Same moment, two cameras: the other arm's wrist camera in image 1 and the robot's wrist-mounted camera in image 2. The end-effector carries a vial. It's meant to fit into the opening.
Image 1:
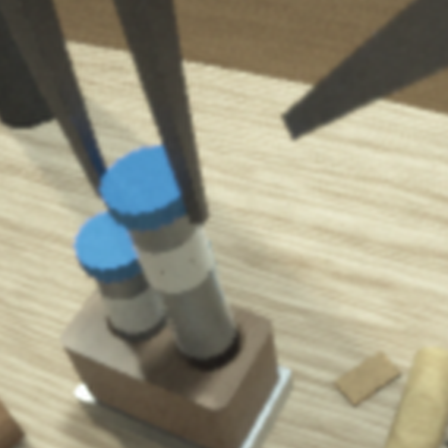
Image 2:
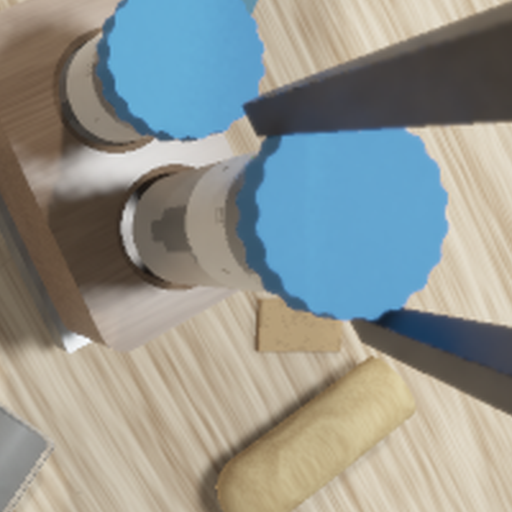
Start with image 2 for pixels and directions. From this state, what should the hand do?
Swing the vial's back end 3.8° further from the camera, pivoting on its tip. Shift the vial 0.09 cm further from the camera. Then push it straight in.
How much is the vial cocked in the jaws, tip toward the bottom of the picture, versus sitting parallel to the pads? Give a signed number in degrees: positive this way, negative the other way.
+3.3
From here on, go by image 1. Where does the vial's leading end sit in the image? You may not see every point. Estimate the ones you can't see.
(205, 332)
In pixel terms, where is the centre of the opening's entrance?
(209, 341)
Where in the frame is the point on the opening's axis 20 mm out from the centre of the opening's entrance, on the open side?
(202, 313)
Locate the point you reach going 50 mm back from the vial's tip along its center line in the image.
(176, 257)
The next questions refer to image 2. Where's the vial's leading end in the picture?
(184, 228)
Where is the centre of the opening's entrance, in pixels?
(177, 227)
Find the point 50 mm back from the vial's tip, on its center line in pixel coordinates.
(258, 222)
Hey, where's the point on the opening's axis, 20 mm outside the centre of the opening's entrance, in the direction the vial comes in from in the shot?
(207, 227)
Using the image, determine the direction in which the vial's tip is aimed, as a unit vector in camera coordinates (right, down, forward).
[-0.40, 0.07, 0.91]
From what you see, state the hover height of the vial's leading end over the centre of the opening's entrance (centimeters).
0.78 cm
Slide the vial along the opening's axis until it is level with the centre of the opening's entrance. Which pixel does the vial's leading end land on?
(173, 228)
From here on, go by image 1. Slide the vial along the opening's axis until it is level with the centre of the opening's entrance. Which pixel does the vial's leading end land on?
(208, 343)
